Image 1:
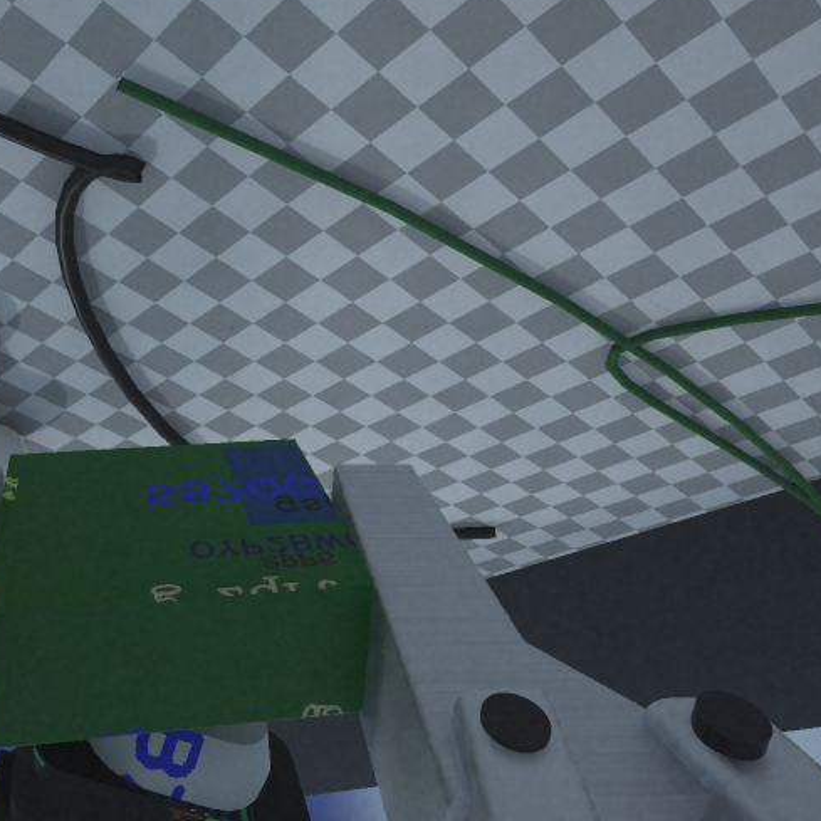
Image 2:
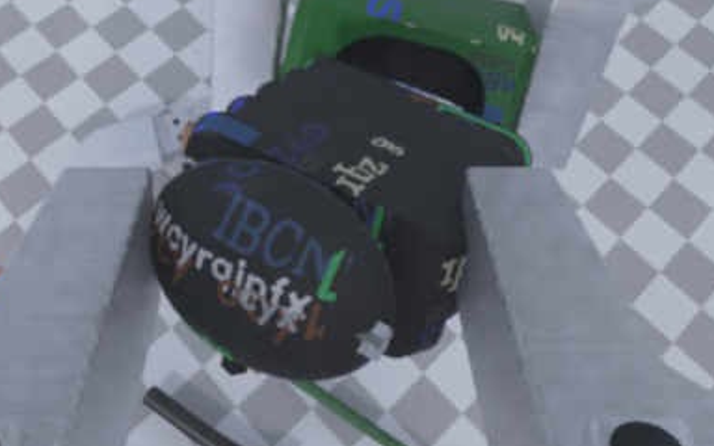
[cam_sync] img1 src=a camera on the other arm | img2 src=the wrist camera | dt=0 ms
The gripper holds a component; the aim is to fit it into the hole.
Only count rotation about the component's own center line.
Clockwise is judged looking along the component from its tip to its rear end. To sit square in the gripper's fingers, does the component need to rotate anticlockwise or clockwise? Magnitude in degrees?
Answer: Clockwise, 13.8°

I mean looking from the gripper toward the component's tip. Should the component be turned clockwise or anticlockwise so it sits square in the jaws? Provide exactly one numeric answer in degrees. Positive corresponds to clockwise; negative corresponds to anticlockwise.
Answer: -13.8

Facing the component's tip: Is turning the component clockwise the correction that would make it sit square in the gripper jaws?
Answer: Yes

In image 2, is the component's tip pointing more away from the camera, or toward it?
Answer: Away
